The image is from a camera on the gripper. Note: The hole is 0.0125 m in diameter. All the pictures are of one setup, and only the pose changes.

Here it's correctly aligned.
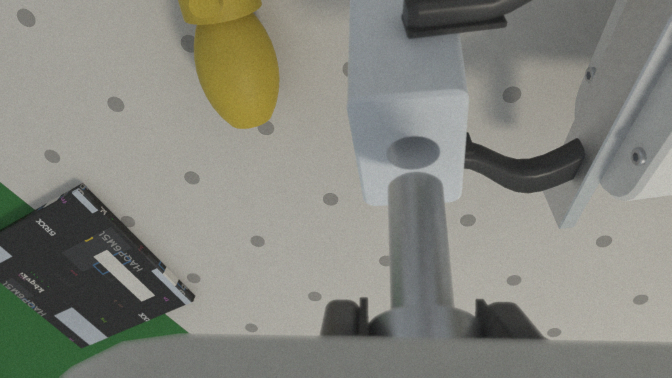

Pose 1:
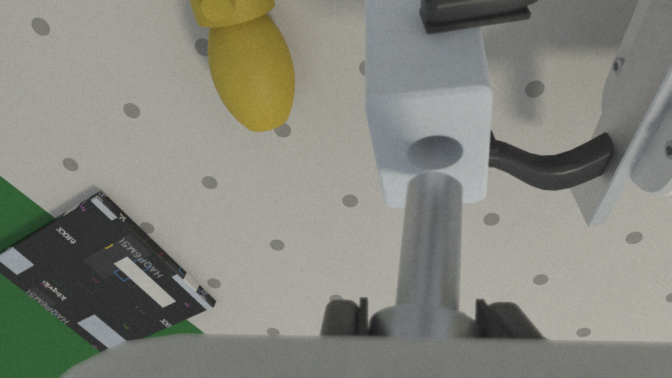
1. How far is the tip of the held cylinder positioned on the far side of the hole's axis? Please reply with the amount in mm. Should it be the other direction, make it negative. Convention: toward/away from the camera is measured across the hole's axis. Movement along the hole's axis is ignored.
3.3
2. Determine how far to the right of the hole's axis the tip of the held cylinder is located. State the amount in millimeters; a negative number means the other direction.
-0.7
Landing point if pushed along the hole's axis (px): (432, 162)
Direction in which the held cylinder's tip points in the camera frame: [0.15, -0.82, 0.55]

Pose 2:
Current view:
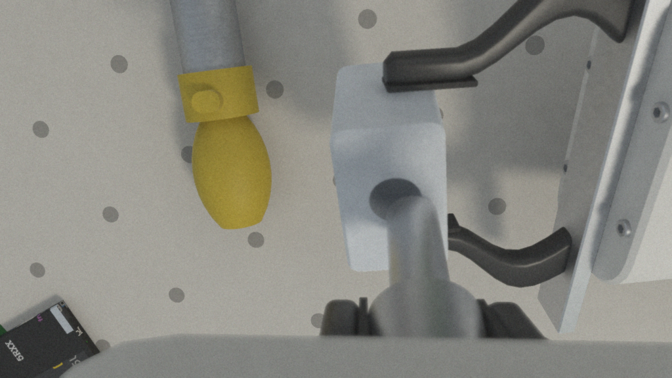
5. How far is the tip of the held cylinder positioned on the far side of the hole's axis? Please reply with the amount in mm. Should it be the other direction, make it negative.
4.5
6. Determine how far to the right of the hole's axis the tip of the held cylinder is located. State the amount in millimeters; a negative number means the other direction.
3.5
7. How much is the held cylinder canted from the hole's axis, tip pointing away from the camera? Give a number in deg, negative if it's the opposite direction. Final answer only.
0.0
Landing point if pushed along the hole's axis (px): (411, 214)
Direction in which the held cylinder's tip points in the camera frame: [0.04, -0.56, 0.83]

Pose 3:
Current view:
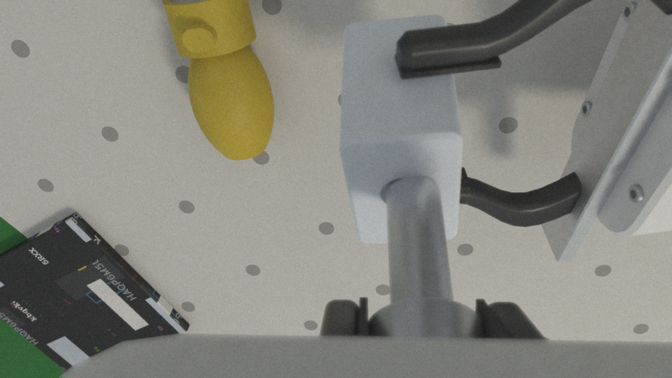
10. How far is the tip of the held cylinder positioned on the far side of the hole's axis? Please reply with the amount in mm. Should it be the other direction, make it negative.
-1.0
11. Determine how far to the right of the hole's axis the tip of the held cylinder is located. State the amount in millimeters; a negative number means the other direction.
1.3
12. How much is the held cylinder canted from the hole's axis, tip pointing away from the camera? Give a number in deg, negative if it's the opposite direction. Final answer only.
3.5
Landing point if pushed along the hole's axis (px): (412, 190)
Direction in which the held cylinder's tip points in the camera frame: [0.03, -0.77, 0.64]

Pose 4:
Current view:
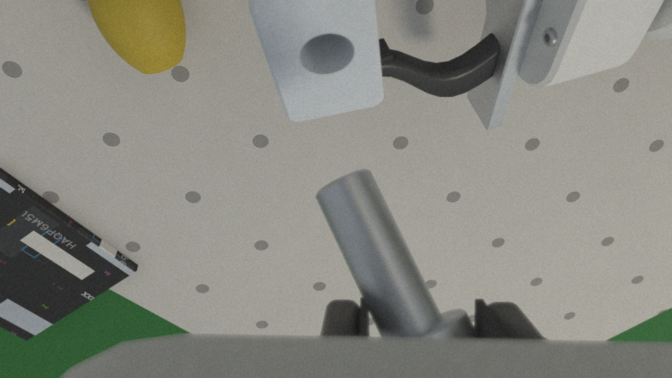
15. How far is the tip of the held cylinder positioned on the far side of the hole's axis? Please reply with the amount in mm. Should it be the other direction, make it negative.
3.2
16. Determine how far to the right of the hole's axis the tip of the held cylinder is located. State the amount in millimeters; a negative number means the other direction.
-1.9
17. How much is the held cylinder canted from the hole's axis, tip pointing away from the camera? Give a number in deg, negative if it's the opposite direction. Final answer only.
-22.5
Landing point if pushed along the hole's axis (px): (320, 66)
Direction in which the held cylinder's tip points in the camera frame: [-0.43, -0.89, 0.15]

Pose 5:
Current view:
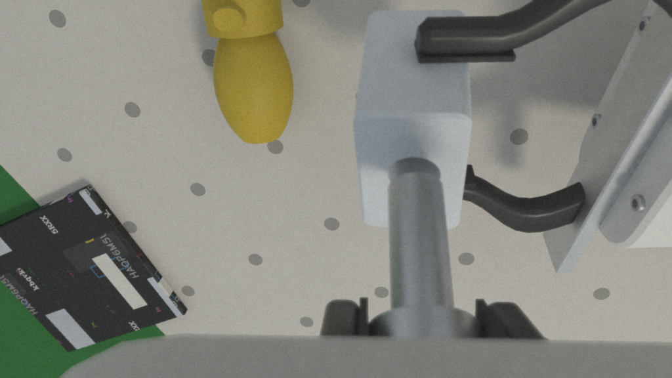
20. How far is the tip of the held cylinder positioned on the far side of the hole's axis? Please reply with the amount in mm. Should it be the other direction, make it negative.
-4.3
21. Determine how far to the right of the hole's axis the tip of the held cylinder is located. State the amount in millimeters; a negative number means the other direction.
0.3
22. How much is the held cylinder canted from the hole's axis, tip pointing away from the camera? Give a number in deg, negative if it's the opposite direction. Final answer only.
-4.7
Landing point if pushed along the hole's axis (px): (416, 163)
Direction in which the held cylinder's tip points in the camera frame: [0.03, -0.82, 0.57]
